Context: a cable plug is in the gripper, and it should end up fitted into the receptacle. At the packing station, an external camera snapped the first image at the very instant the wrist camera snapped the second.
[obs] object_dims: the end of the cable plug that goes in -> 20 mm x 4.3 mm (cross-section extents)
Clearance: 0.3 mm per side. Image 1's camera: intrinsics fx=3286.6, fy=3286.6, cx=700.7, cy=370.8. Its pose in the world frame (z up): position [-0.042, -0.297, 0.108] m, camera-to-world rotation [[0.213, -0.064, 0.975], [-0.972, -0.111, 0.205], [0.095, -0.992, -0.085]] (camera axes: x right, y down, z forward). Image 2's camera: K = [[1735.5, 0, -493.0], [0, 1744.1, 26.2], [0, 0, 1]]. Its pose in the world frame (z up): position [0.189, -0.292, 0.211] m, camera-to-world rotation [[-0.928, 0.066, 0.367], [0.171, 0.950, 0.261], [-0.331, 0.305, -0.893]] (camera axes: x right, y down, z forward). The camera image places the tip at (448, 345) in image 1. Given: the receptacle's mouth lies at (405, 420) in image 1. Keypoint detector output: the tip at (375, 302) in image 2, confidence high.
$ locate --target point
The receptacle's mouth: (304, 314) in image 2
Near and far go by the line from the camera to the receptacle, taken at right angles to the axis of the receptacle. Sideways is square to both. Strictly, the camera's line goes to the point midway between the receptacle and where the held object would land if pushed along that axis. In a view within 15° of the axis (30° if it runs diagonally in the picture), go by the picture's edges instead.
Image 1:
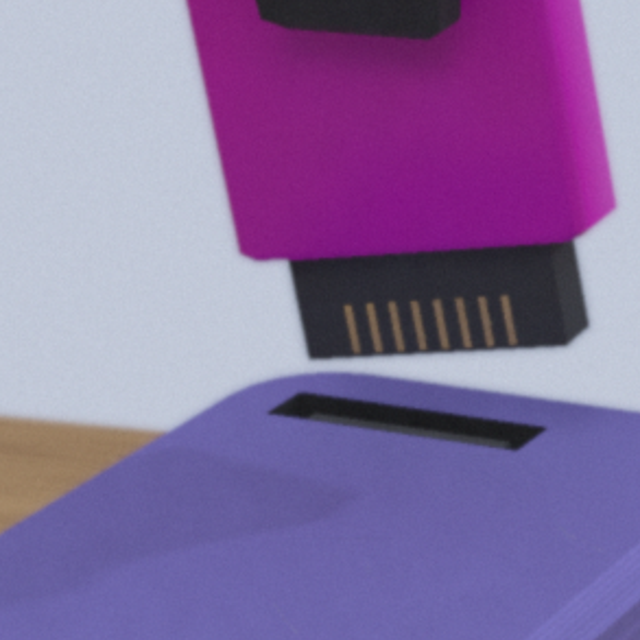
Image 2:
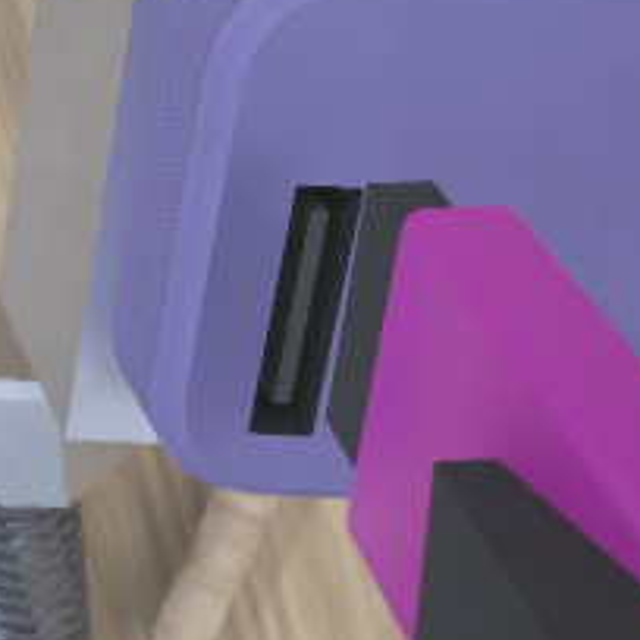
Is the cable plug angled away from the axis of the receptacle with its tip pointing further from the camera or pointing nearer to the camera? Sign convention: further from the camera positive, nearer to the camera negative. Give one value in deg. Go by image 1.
-4

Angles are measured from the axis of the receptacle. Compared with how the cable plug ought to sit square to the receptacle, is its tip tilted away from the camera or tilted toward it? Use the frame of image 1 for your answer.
Toward it

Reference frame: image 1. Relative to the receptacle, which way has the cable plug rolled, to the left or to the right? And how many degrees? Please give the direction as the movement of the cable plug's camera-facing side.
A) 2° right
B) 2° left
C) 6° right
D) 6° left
C

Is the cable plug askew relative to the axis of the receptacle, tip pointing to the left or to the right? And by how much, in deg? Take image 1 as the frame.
7° right

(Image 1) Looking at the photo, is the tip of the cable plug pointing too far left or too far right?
It's pointing too far right.

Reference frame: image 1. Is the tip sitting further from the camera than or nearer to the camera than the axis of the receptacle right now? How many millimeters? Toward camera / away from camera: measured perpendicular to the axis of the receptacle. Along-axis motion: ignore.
3.6 mm nearer

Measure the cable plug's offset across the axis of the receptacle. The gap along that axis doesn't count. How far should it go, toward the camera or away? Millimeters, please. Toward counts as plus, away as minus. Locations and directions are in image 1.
-3.6 mm
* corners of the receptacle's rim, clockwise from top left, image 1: (264, 413), (300, 391), (549, 427), (517, 451)
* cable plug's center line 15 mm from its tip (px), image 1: (408, 138)
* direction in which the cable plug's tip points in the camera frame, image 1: [0.16, 0.94, 0.29]
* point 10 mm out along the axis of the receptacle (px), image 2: (361, 385)
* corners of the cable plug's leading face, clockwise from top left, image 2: (365, 181), (431, 178), (384, 414), (323, 416)
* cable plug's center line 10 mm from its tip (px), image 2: (438, 396)
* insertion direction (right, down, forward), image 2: [0.04, -0.33, 0.94]
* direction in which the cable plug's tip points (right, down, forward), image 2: [0.04, -0.46, 0.89]
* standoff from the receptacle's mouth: 6.8 mm
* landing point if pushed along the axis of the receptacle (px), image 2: (335, 257)
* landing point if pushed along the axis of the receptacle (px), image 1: (453, 435)

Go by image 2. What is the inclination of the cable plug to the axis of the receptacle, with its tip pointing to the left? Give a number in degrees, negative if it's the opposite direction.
-5

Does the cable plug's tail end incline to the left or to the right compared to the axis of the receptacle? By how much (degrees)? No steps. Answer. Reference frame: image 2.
5° left

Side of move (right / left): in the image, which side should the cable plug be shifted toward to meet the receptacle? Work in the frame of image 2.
Left

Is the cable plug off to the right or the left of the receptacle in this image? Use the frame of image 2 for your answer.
The right
